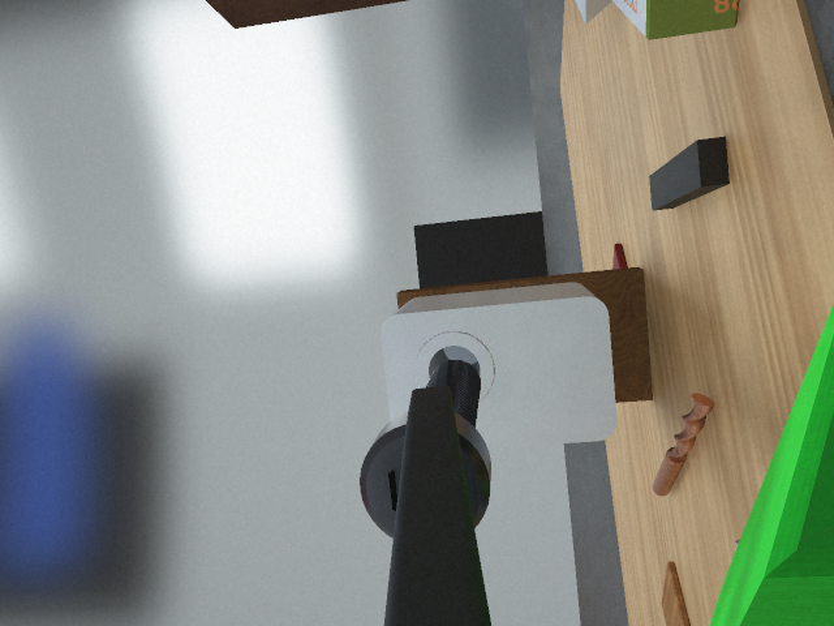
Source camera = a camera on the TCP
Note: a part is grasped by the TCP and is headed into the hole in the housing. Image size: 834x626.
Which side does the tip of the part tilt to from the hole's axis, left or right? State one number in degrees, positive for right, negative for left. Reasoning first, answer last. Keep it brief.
Tip at (455, 383)
10 mm back along its center line: (453, 392)
If it were straight, that would be at (452, 391)
The difference has a component of 0.2 px right
At about 3.42 px/mm, that's 0.2 / 3.42 = 0.1 mm
Its rear end leans asin(0.1 / 10) = 1° that way, so its tip points left
Final answer: -1
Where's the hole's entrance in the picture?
(454, 371)
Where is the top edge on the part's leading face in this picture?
(455, 360)
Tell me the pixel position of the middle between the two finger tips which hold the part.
(441, 460)
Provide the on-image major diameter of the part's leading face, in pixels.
47 px
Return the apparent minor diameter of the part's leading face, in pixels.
45 px
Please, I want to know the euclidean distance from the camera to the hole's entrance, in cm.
22.4 cm
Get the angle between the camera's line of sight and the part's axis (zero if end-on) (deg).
14°
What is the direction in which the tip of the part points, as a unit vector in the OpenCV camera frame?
[0.13, -0.13, 0.98]
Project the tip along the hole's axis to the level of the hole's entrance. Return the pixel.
(459, 371)
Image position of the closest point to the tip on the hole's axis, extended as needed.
(449, 383)
